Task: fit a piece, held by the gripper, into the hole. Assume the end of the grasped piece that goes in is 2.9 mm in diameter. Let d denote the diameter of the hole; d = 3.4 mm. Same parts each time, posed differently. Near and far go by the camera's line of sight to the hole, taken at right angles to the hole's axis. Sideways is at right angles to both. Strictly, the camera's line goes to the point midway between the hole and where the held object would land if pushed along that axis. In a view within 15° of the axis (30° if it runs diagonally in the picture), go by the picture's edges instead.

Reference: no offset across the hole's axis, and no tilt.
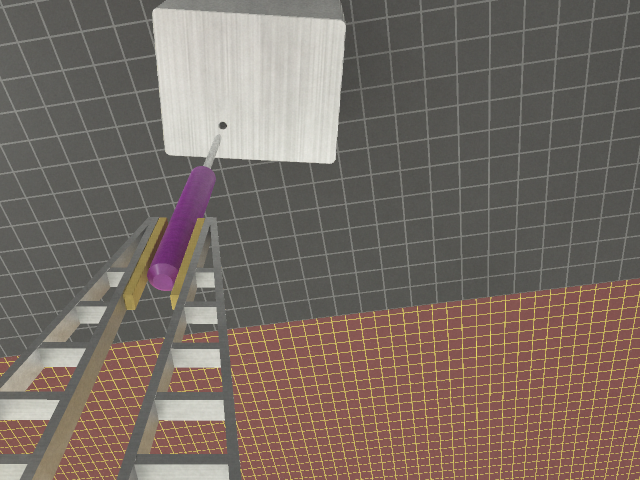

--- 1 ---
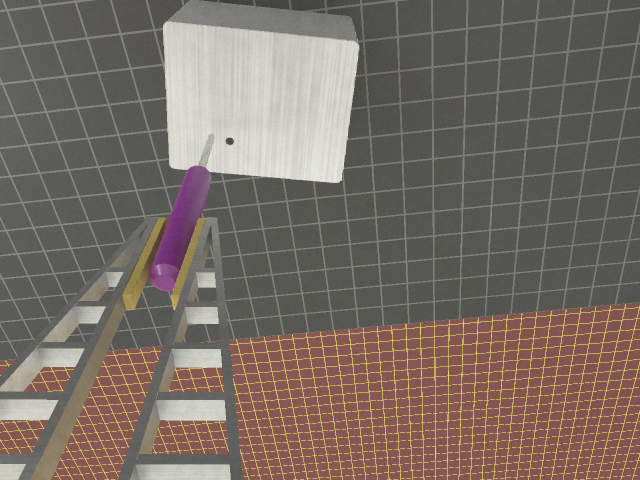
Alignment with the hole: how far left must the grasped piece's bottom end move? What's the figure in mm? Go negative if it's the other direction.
-8

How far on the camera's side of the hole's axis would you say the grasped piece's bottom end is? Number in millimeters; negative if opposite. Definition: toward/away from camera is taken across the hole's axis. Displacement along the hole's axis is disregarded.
2

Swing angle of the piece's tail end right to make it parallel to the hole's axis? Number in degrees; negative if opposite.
-2
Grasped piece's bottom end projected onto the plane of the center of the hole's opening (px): (213, 130)

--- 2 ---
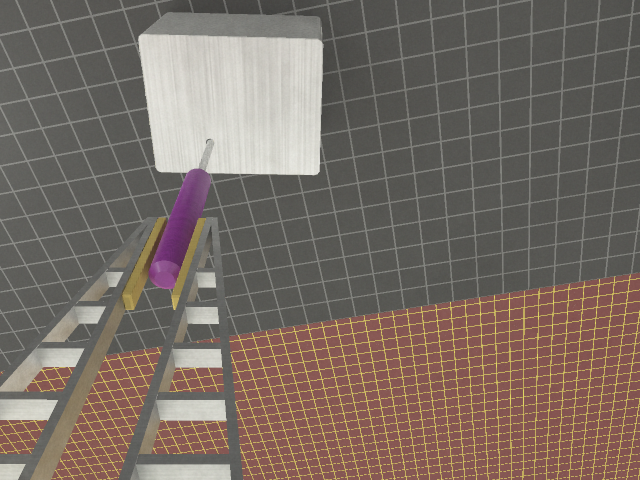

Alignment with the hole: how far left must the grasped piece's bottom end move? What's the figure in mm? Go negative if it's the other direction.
0

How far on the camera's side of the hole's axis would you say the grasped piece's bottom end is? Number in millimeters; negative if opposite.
9

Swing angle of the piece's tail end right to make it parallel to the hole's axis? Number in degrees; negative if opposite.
-1
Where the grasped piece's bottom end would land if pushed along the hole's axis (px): (217, 125)
